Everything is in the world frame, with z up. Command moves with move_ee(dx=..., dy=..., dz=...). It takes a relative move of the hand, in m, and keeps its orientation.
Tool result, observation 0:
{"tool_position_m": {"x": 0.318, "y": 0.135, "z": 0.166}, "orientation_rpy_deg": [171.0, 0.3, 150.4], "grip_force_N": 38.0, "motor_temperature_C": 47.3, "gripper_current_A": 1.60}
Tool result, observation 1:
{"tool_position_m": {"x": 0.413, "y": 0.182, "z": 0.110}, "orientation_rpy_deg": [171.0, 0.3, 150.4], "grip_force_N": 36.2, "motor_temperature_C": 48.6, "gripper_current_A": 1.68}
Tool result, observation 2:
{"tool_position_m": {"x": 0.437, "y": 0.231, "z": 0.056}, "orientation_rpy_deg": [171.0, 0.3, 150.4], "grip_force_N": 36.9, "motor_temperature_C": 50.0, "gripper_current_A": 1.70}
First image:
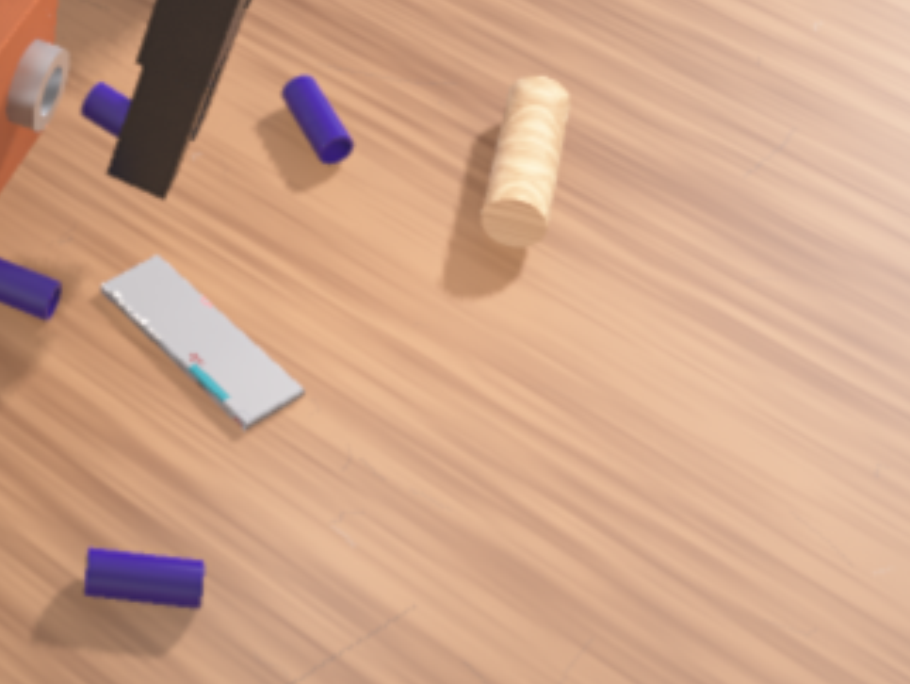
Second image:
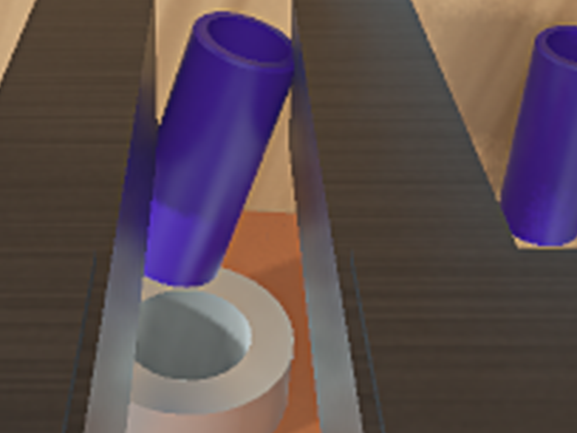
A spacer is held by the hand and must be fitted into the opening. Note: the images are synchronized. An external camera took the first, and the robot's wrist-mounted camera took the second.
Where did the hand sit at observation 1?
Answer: {"x": 0.413, "y": 0.182, "z": 0.110}
